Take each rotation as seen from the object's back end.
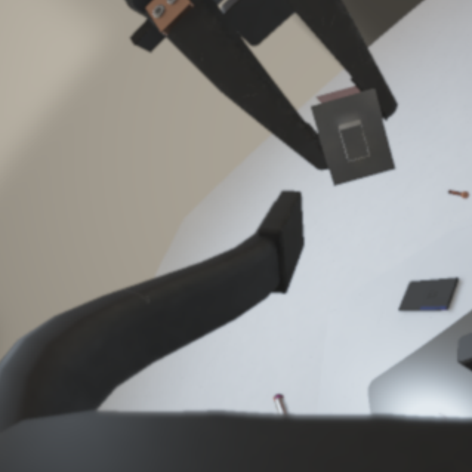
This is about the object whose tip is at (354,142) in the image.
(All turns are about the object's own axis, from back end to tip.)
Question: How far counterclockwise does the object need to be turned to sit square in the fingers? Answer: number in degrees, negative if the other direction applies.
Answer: -25.7

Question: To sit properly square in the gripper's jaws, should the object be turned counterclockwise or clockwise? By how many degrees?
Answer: Clockwise, 25.7°
